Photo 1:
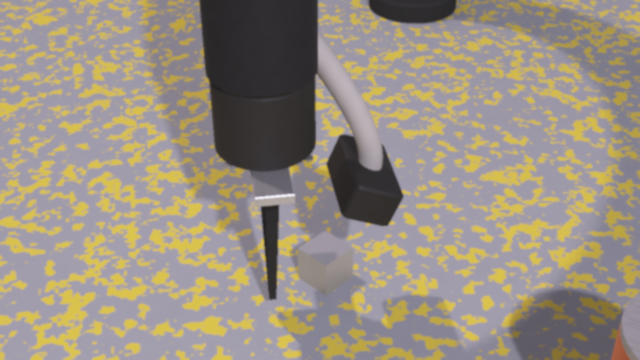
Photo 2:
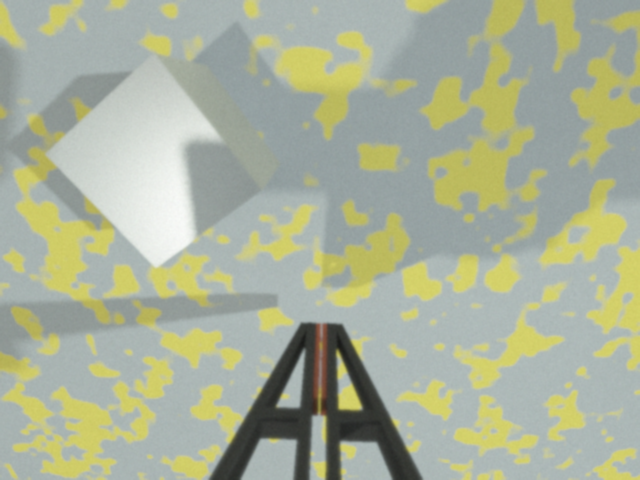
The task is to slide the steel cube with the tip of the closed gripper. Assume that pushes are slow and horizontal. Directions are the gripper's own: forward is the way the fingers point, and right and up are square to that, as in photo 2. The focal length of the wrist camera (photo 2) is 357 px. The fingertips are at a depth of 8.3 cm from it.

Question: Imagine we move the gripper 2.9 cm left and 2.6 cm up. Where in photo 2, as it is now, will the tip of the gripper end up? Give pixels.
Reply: (184, 218)

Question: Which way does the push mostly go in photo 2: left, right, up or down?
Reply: left

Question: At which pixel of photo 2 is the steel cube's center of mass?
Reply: (183, 159)

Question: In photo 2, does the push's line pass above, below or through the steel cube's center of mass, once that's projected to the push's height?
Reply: Below it

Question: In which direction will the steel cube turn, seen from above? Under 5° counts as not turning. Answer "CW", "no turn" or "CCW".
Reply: CW

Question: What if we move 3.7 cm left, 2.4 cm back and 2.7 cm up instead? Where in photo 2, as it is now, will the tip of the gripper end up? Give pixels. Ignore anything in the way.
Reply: (63, 268)

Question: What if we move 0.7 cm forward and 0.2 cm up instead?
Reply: (322, 306)
